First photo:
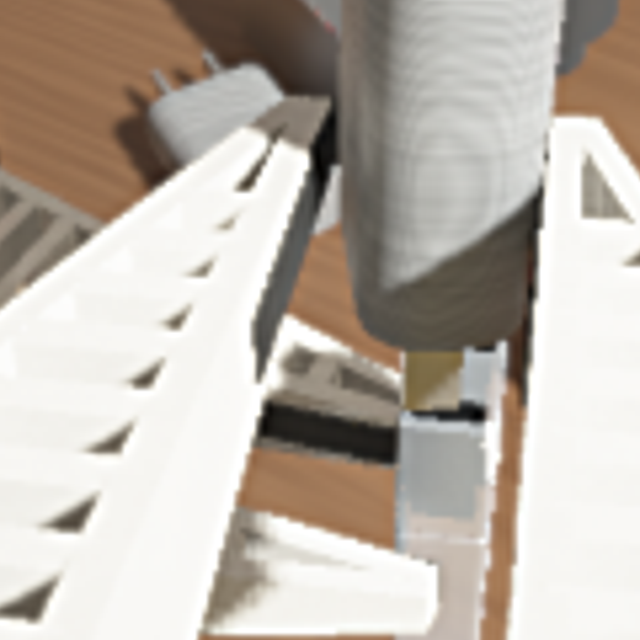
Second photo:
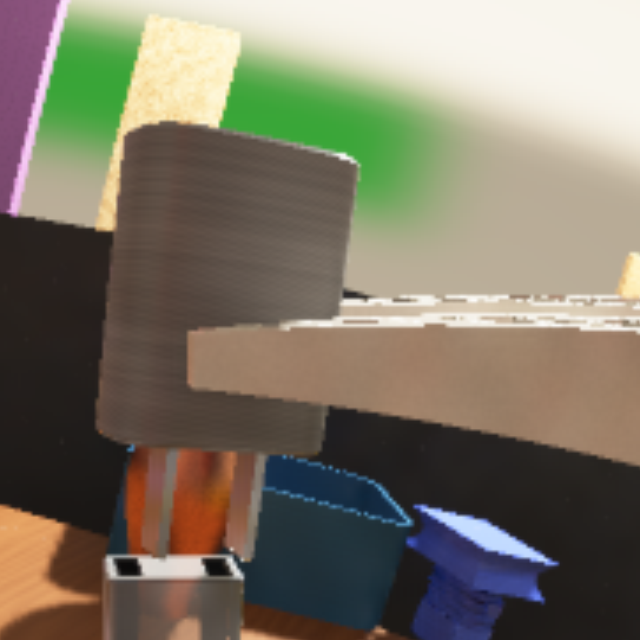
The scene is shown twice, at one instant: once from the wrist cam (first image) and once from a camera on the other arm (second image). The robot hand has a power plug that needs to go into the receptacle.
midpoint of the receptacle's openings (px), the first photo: (454,373)
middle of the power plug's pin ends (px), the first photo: (420,366)
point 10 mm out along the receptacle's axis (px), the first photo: (459,304)
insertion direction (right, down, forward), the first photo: [-0.05, 0.80, 0.60]
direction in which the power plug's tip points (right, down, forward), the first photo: [-0.07, 0.75, 0.66]
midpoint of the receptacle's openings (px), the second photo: (172,566)
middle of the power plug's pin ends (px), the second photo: (196,554)
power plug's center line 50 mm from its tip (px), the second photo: (238,189)
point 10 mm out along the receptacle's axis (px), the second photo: (174,497)
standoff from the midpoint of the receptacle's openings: 0.0029 m
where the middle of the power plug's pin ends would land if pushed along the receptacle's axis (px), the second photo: (195,574)
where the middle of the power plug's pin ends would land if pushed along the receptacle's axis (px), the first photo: (419,386)

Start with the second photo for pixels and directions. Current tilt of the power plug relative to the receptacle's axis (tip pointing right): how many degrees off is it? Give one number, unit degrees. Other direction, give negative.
-4

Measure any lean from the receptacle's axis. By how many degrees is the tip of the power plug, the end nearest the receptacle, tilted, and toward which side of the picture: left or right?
4° to the left

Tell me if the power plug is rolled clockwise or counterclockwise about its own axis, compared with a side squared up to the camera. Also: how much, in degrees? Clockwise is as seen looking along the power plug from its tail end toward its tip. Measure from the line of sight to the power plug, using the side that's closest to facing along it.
counterclockwise, 24°

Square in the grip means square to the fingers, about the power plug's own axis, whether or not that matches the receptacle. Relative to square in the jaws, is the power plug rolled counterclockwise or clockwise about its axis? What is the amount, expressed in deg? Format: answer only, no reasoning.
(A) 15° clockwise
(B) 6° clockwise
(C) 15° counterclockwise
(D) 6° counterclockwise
C

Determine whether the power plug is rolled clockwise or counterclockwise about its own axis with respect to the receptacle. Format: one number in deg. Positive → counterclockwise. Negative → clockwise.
15

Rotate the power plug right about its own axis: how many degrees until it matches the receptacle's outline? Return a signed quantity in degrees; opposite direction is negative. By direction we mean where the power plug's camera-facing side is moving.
-15

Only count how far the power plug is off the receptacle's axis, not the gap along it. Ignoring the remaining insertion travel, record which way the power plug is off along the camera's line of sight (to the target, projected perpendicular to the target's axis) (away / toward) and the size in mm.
Toward, 3.3 mm

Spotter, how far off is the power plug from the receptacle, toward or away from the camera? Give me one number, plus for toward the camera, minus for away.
+3.3 mm

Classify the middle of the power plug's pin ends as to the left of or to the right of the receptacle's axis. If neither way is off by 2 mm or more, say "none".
right

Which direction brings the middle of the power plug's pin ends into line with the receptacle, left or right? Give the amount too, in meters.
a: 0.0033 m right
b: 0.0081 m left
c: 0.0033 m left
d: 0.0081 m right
c

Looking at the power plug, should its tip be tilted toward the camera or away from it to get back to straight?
away

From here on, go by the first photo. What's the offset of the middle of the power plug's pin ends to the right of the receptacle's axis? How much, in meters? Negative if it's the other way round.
-0.0039

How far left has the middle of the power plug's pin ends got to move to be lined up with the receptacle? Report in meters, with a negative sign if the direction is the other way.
-0.0039
